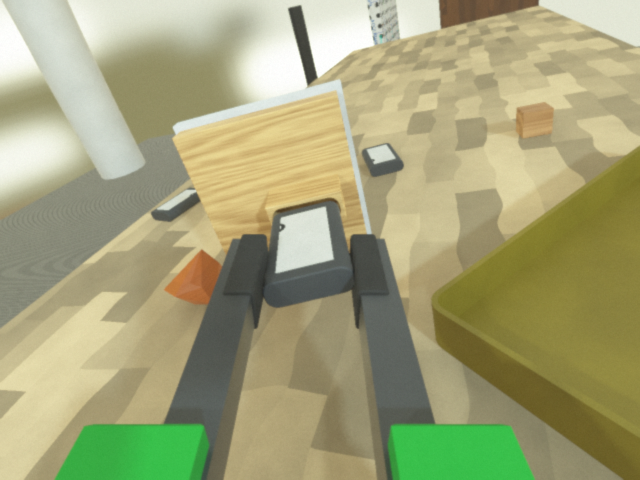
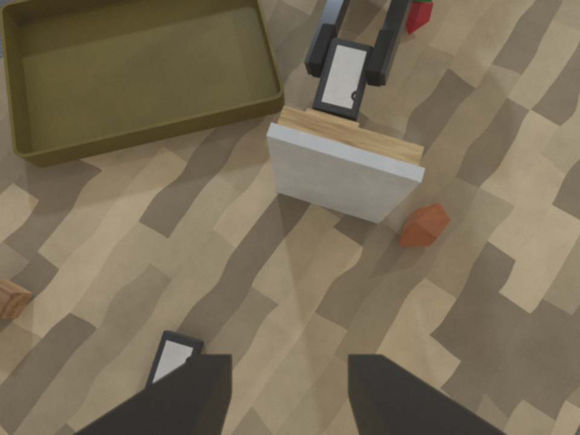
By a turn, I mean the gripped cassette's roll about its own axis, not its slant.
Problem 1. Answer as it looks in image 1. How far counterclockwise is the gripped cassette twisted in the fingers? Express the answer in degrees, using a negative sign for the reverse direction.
14
